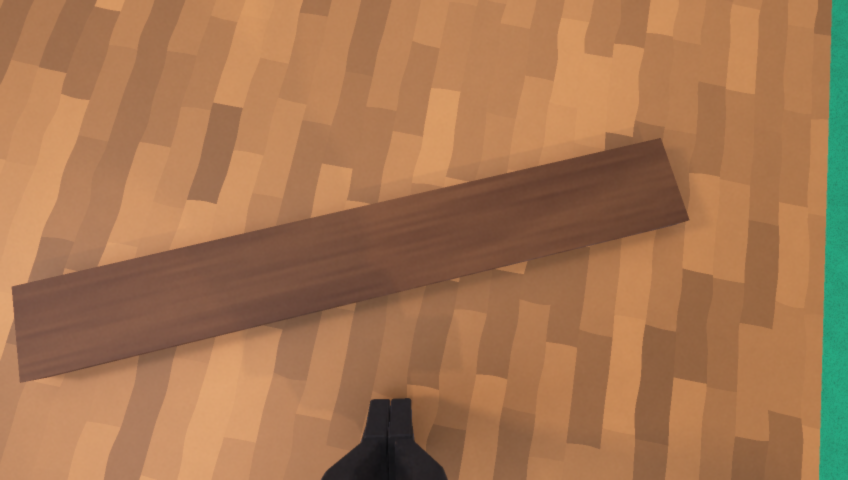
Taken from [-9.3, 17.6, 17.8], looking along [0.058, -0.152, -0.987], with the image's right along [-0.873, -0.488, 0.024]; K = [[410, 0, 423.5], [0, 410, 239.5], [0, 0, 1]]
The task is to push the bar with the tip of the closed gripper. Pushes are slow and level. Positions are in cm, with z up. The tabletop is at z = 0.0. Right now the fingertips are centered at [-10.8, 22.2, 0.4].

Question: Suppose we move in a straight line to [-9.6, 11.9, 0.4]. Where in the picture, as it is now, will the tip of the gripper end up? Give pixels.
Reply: [485, 194]

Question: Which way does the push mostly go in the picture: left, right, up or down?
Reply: up

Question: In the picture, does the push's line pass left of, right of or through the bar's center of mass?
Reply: Right of it

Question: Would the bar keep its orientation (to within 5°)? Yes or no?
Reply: No
